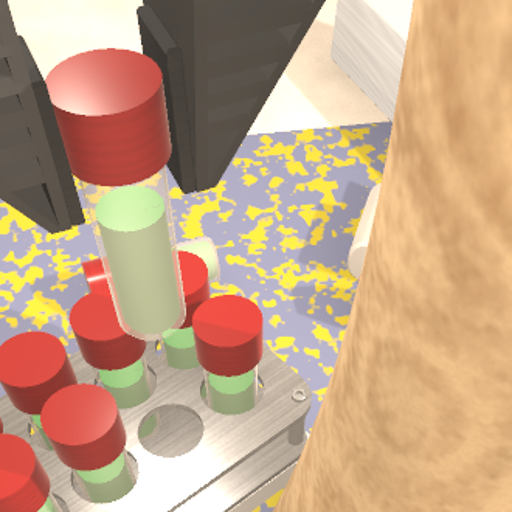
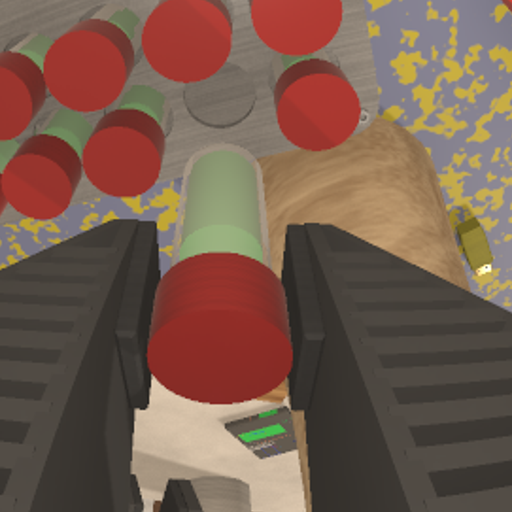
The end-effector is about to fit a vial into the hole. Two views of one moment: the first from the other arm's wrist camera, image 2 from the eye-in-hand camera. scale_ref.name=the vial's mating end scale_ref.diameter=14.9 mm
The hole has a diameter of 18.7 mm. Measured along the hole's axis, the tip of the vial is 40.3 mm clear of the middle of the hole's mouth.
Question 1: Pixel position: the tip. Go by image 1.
[152, 317]

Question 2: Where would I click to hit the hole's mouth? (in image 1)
[170, 430]

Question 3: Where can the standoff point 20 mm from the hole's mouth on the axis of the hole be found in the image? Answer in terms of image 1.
[159, 380]

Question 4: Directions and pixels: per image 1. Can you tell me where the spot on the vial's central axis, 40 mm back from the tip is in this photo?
[111, 120]

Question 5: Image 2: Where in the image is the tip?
[222, 175]

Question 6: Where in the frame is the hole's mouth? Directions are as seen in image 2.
[219, 95]

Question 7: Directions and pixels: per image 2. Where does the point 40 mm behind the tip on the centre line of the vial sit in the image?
[220, 329]

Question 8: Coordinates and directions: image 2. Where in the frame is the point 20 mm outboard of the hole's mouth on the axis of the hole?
[217, 127]

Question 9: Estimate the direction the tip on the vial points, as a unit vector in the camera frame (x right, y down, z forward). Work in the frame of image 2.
[-0.06, -0.57, 0.82]

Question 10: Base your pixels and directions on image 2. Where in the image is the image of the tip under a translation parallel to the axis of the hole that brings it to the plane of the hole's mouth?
[225, 99]

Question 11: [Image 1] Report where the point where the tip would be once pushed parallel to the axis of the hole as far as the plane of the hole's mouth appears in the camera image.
[176, 430]

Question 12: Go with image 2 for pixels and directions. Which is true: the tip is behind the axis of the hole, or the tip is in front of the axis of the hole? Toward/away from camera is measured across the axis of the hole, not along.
Behind

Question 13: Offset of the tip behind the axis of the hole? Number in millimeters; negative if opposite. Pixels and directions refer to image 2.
0.9

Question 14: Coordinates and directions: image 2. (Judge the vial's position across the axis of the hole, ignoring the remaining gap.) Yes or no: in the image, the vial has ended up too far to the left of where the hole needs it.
No
